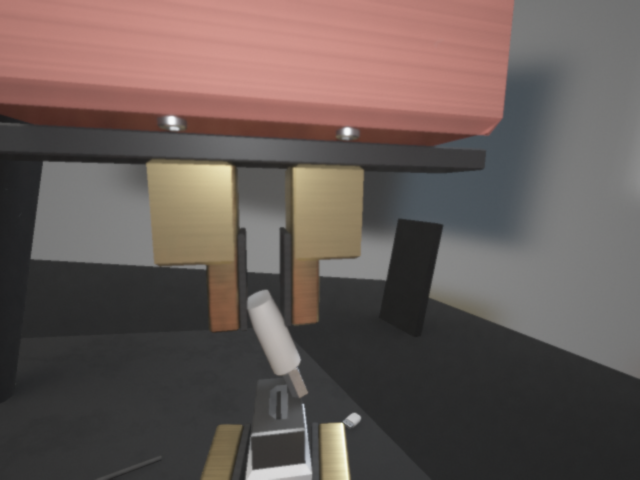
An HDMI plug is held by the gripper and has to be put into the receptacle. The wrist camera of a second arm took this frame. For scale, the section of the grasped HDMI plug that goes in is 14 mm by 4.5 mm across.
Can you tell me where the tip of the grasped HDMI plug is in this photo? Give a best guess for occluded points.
[296, 384]
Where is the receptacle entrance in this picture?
[278, 401]
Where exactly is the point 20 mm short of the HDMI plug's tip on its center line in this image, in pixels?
[271, 328]
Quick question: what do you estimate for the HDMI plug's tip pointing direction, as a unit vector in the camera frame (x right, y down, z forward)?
[0.36, 0.92, 0.18]
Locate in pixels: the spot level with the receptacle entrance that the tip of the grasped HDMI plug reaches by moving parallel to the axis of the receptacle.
[296, 387]
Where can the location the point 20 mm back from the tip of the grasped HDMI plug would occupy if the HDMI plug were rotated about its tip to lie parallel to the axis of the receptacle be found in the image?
[295, 322]
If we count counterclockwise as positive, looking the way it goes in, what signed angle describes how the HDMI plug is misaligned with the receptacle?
8.8°
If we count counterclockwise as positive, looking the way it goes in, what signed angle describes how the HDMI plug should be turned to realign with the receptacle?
-8.8°
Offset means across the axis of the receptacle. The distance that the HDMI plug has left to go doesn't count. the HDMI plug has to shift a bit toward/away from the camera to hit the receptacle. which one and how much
toward, 5.4 mm
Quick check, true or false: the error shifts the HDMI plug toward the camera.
False
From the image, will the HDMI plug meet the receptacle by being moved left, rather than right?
Yes
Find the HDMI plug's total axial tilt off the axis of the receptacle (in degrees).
21.3
